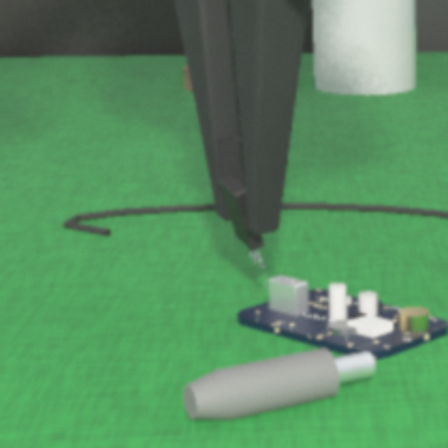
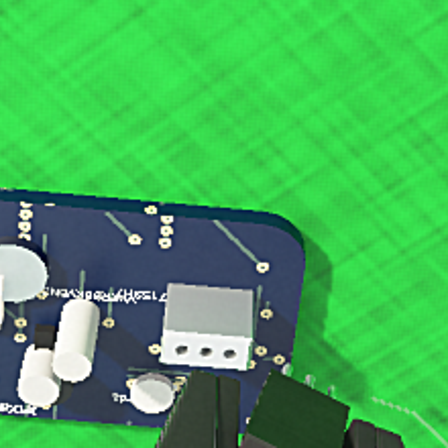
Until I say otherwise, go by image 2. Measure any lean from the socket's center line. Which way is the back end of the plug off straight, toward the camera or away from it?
Toward the camera, by 25°.
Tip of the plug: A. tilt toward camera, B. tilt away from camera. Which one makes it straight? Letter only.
A
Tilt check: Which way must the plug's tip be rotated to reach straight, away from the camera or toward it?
The tip must be rotated 25° toward the camera.
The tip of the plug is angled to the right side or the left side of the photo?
It is angled to the right side.
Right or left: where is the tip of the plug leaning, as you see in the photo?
right
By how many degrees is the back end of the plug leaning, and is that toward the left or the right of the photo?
7°, toward the left.
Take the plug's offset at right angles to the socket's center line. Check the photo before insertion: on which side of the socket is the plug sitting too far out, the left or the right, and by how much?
The right, 11 mm
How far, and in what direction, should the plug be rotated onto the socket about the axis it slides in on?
17 degrees counterclockwise
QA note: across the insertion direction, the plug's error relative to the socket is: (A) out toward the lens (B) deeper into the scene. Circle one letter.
B
